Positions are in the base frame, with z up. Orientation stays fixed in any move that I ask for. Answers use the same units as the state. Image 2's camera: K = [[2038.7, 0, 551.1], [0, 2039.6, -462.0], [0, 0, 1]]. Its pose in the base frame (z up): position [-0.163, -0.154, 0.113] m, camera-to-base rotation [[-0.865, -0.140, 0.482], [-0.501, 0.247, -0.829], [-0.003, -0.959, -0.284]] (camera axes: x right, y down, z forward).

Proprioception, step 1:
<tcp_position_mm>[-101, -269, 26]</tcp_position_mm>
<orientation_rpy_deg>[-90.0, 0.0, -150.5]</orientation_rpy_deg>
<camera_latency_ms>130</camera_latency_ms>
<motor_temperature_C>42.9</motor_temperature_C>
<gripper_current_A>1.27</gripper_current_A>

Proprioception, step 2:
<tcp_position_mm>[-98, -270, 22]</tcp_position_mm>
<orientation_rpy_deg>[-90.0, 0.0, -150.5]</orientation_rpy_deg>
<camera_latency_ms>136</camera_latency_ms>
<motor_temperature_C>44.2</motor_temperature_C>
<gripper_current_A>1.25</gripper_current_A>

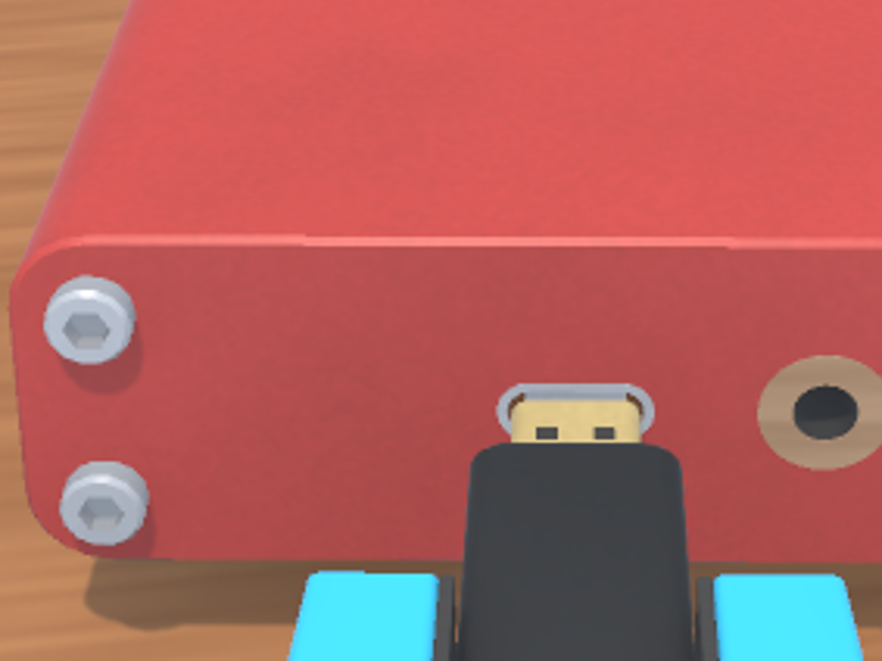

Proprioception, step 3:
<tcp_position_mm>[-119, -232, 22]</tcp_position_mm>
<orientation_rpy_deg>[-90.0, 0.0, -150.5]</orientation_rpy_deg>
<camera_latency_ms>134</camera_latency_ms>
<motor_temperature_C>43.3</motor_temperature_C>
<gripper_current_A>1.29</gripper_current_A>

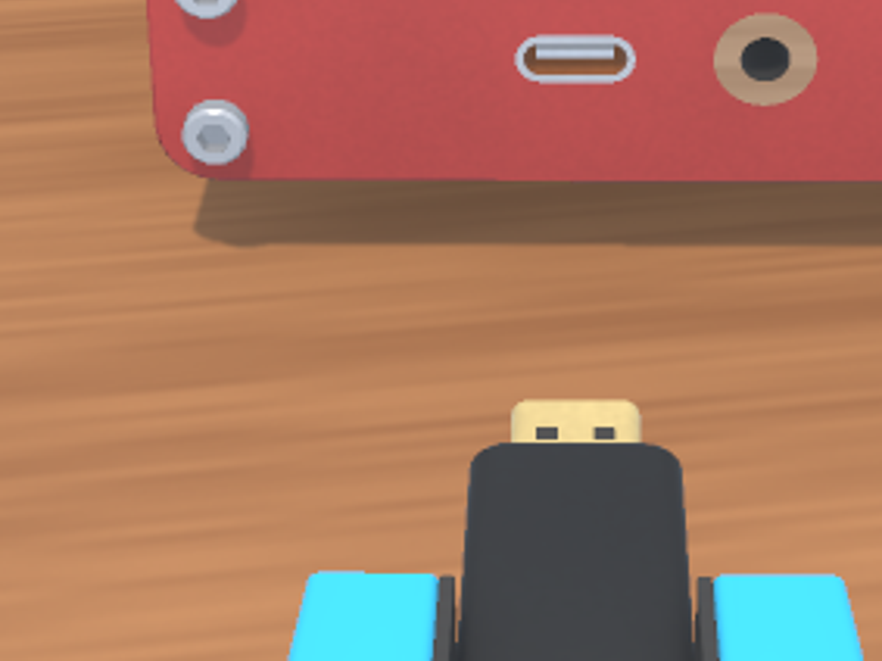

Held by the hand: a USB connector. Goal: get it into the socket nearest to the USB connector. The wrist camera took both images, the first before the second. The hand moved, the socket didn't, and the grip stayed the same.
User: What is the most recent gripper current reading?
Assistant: 1.29 A
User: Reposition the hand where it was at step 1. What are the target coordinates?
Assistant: [-101, -269, 26]
